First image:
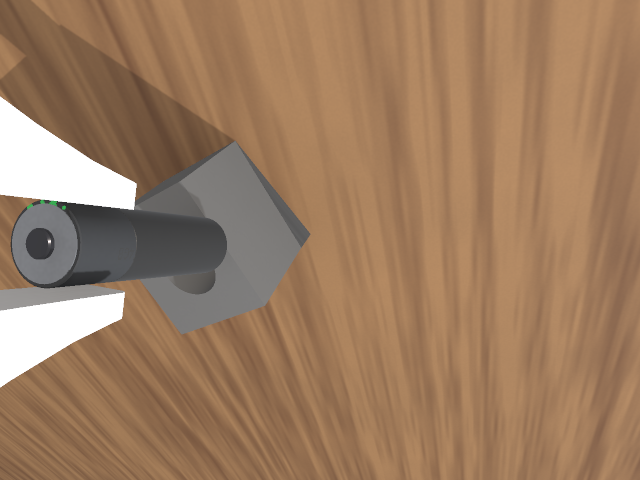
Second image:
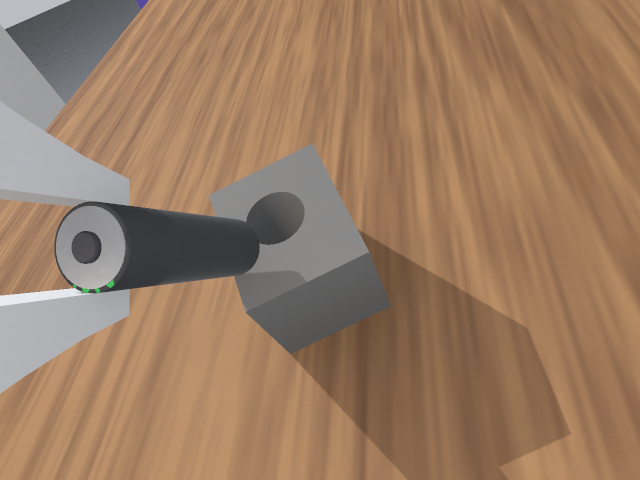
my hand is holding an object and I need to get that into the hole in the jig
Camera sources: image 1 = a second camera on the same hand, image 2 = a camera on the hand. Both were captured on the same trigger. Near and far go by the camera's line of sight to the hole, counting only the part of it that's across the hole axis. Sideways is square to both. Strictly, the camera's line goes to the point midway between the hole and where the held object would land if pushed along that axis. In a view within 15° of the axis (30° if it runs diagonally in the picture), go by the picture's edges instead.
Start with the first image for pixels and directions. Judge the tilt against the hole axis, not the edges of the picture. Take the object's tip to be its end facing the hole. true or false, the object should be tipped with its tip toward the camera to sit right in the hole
true

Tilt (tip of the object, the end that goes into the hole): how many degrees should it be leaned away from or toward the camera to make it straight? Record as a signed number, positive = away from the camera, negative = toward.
-21°

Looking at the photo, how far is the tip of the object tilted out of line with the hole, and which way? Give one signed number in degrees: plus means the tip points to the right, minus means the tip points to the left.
21°

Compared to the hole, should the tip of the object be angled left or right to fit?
Left.

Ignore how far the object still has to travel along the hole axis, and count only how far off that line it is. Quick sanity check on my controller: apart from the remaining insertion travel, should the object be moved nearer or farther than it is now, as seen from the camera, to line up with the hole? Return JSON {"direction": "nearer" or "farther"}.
{"direction": "farther"}

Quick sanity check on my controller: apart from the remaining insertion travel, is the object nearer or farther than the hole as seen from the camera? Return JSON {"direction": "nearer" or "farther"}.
{"direction": "nearer"}

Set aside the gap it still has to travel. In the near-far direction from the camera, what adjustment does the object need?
Move it farther from the camera.
